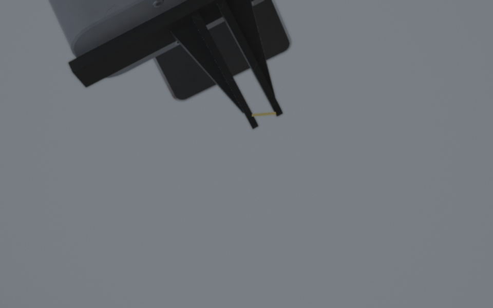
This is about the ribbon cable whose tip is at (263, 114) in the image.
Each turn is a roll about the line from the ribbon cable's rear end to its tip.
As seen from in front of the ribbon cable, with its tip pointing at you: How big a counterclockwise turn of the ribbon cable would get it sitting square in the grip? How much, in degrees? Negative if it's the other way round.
22

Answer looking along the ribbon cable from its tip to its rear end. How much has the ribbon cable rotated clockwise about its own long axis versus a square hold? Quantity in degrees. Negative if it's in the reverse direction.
22

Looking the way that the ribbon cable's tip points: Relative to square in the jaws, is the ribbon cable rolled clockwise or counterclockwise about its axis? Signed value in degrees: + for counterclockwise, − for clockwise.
22

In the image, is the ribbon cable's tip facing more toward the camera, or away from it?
Toward

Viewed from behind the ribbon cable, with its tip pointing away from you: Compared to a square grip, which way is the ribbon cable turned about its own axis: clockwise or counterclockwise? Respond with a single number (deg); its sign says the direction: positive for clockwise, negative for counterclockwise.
-22
